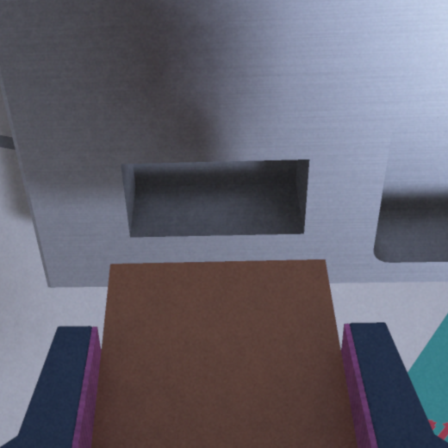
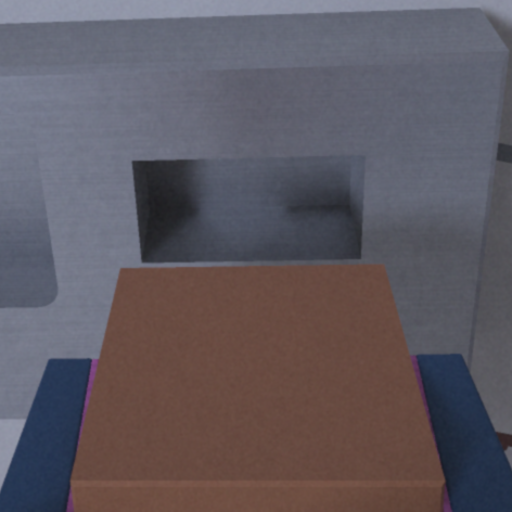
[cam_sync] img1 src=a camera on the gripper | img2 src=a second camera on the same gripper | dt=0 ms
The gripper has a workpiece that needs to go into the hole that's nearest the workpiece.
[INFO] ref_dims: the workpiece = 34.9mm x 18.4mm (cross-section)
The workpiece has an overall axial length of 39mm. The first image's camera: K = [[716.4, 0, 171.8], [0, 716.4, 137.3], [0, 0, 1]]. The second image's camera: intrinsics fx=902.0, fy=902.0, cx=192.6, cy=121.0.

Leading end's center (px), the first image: (217, 293)
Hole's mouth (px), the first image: (215, 200)
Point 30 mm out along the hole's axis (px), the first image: (218, 319)
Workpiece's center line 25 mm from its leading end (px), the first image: (222, 436)
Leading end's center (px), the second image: (252, 322)
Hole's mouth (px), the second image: (249, 211)
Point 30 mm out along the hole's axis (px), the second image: (252, 337)
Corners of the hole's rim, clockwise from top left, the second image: (131, 160), (365, 155), (361, 259), (141, 263)
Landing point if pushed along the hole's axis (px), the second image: (249, 218)
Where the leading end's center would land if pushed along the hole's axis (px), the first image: (215, 195)

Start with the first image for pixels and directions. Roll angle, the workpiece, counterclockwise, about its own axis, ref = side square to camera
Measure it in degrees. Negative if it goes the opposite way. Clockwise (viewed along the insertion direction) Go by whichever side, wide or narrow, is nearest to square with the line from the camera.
0

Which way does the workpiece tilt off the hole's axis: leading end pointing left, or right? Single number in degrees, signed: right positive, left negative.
0

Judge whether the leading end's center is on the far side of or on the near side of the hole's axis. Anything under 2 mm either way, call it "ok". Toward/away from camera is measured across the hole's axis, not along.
ok

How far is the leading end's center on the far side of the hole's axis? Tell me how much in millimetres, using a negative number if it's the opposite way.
-1

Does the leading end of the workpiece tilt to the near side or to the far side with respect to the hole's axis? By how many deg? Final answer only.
Near side, 6 degrees

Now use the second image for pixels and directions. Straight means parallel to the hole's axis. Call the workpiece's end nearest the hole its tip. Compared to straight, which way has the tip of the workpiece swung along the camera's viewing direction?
Away from the camera

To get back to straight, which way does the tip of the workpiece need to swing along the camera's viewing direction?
Toward the camera
